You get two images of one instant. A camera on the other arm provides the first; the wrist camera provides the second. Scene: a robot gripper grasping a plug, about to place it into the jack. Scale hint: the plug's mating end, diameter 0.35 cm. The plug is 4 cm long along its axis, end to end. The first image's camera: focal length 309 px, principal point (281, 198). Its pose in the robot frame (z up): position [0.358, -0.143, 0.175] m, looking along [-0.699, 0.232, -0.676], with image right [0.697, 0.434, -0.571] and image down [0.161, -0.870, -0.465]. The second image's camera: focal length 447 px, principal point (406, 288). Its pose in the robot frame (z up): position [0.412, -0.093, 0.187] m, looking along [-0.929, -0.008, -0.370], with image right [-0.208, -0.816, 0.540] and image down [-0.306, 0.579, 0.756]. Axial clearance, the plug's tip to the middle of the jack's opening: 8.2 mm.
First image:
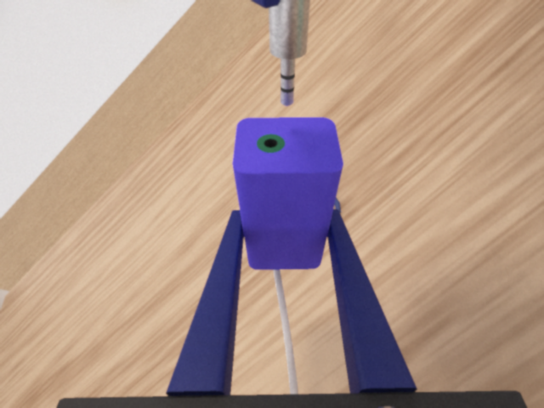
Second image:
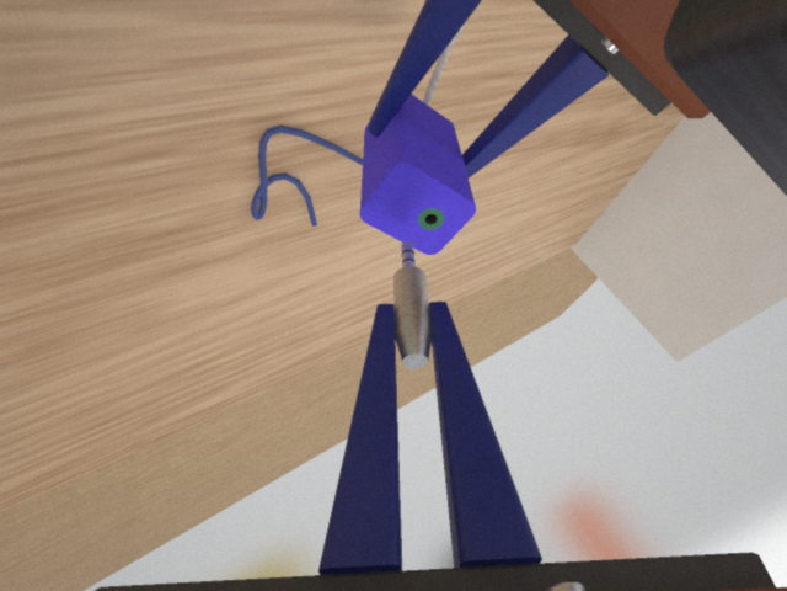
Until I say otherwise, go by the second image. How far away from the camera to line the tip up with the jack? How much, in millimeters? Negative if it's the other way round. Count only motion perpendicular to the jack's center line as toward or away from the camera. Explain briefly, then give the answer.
The second image: tip at (407, 244), jack at (431, 219)
The first image: tip at (287, 103), jack at (270, 143)
Let g be the gap along the axis, d the offset away from the second image's camera, and s the offset to the right in the second image
s ≈ -7.5 mm
In the second image it looks 6.1 mm out along the axis: 0.59 g + 0.81 d + 0.04 s = 6.1
In the first image it looks 4.6 mm across the axis (right is positive): -0.64 d - 0.77 s = 4.6
Solving: g = 8.3 mm, d = 1.8 mm
Answer: -1.8
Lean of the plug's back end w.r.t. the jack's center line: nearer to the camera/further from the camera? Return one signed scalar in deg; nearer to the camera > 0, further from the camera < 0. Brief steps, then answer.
Tip at (407, 244)
30 mm back along its center line: (412, 325)
If it were straight, that would be at (412, 325)
The difference has a component of 0.0 px nearer to the camera
At about 2.82 px/mm, that's 0.0 / 2.82 = 0.0 mm
Its back end leans asin(0.0 / 30) = 0° that way
Answer: 0
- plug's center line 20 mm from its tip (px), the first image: (288, 22)
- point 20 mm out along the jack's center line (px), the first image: (269, 73)
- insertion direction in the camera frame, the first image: [-0.01, 0.63, 0.77]
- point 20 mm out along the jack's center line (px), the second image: (437, 264)
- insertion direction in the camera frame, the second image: [-0.04, -0.70, 0.72]
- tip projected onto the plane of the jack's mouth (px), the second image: (406, 227)
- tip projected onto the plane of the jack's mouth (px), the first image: (286, 128)
